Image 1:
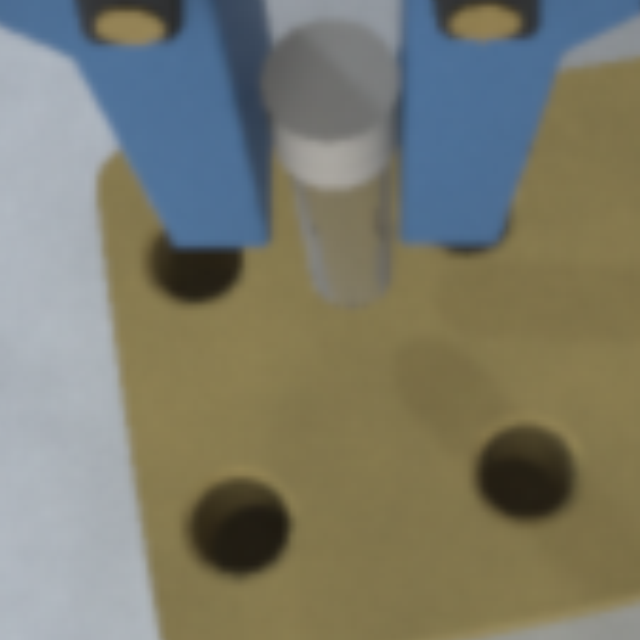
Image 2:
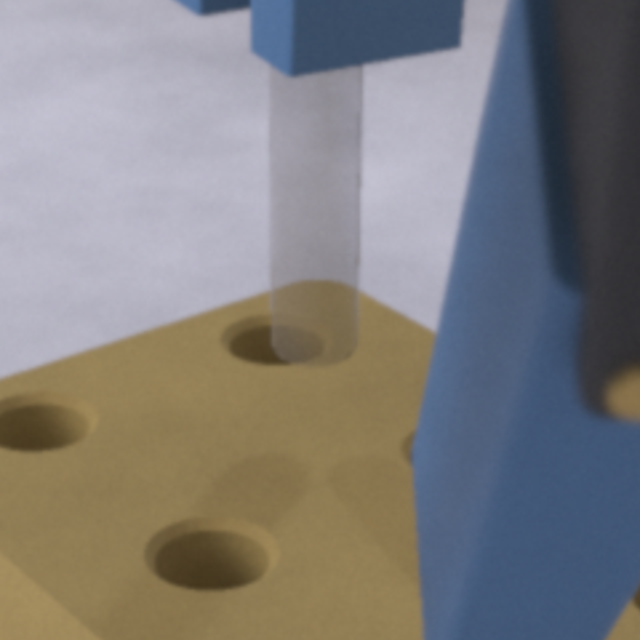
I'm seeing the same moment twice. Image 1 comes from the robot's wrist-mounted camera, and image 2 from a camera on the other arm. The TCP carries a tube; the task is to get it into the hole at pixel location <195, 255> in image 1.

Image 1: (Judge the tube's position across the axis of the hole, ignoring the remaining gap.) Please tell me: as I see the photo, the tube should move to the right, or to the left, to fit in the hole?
To the left
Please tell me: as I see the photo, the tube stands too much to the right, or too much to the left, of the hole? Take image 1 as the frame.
Too much to the right
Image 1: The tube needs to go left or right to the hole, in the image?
Left
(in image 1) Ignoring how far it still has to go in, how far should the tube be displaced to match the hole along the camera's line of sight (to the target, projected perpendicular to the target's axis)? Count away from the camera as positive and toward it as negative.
+11 mm
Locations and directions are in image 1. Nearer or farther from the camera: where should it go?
farther
